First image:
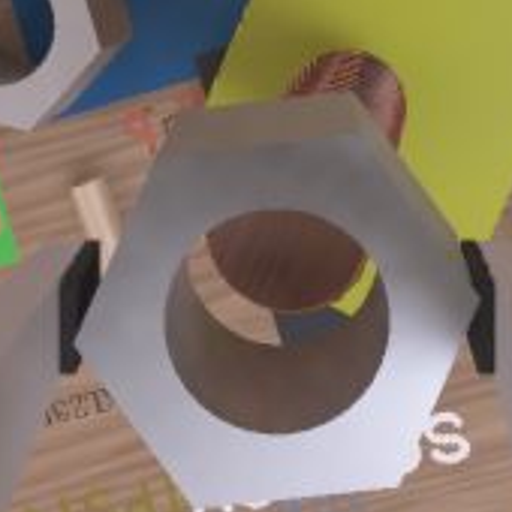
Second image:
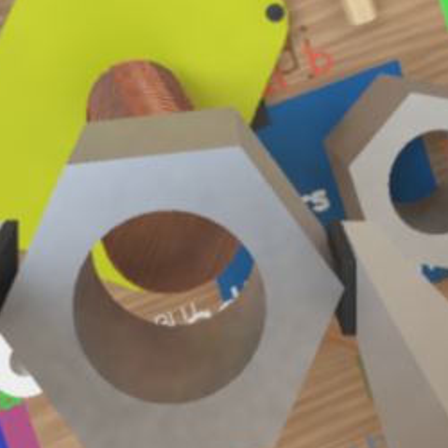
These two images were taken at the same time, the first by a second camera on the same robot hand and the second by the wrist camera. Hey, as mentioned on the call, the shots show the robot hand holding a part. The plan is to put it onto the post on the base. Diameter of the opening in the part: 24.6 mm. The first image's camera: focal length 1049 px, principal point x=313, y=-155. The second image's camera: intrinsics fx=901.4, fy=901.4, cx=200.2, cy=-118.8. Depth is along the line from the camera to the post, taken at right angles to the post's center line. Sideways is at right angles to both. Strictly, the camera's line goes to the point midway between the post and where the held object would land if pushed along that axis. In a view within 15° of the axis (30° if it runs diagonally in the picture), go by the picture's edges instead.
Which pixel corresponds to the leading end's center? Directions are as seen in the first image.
x=282, y=249

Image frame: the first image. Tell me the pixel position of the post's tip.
x=285, y=229

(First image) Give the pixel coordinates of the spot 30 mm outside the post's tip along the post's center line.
x=234, y=327

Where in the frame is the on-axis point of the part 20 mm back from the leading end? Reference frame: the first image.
x=277, y=320

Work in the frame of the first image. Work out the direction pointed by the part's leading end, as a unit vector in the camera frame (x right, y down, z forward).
[0.00, 0.00, 1.00]

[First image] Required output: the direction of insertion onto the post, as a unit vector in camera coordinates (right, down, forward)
[0.16, 0.01, 0.99]

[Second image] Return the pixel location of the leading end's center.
x=174, y=242

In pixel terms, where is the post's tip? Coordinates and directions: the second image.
x=174, y=223

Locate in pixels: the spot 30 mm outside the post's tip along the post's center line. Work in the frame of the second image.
x=204, y=316

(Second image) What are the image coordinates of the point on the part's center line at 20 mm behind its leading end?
x=169, y=305

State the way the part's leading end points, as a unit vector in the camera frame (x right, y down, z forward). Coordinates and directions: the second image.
[0.00, 0.00, 1.00]

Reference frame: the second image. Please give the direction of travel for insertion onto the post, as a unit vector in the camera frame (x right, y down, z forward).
[-0.16, -0.01, 0.99]

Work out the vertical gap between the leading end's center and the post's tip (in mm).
7.2 mm

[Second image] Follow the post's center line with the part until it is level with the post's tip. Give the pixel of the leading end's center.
x=168, y=223

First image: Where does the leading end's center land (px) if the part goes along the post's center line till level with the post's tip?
x=292, y=229

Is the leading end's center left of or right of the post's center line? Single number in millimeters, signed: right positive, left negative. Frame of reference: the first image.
0.8

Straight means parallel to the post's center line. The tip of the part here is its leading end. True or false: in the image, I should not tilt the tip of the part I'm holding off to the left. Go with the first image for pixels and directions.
True

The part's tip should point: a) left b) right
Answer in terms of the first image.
b
